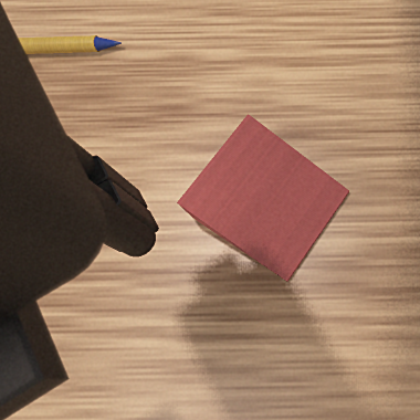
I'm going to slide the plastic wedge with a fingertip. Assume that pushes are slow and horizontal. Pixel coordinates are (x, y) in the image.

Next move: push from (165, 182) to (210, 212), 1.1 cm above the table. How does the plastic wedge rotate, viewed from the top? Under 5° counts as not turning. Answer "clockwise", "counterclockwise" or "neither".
counterclockwise

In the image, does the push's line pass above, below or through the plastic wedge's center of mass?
Below it

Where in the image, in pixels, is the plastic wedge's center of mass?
(256, 191)

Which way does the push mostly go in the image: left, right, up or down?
right
